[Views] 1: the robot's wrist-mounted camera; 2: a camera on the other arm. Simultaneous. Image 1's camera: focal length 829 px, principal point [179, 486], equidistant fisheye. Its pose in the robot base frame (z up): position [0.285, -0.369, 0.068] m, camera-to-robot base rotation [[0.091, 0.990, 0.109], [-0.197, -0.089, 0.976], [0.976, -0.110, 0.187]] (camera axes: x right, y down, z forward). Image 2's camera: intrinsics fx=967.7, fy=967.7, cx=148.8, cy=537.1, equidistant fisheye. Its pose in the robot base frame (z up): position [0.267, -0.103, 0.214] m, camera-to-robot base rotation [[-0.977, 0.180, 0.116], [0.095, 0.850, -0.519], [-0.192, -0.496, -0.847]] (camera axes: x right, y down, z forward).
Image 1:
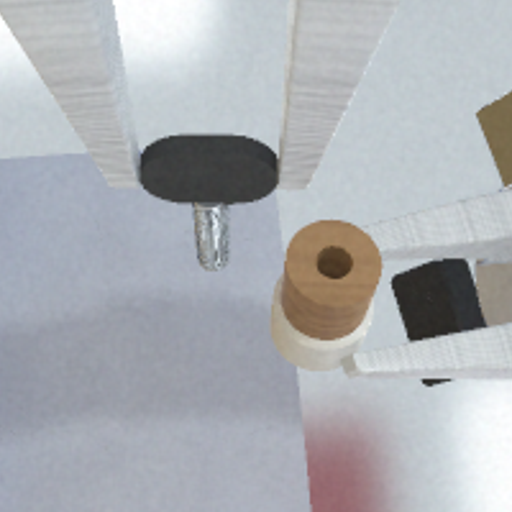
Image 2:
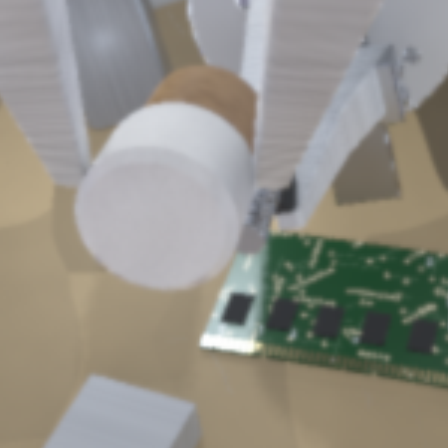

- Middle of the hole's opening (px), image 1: [334, 261]
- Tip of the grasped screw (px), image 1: [213, 257]
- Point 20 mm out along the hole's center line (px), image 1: [347, 208]
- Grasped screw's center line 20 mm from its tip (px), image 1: [210, 203]
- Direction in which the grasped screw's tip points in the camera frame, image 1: [0.06, 0.19, 0.98]
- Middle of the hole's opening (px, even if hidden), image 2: [207, 119]
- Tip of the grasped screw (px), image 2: [247, 241]
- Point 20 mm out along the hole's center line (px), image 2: [230, 74]
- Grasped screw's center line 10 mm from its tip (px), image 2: [257, 212]
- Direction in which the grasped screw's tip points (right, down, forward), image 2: [-0.25, 0.73, -0.64]
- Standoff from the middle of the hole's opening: 0.1 mm
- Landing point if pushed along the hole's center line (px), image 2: [247, 241]
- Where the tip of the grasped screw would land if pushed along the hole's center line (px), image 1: [213, 258]

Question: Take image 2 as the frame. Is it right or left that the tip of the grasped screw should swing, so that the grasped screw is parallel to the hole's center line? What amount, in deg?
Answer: 0°

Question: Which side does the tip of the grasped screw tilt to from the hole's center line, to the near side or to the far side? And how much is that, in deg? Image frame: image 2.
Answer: 0°

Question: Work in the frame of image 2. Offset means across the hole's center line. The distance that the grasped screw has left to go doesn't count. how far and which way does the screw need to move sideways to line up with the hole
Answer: 13.0 mm left

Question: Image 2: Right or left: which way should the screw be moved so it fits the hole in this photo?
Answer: left

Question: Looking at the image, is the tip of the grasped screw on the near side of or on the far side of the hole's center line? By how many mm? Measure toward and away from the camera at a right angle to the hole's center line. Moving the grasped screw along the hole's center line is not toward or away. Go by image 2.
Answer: Far side, 18.1 mm

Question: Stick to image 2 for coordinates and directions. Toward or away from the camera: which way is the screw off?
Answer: Away from the camera
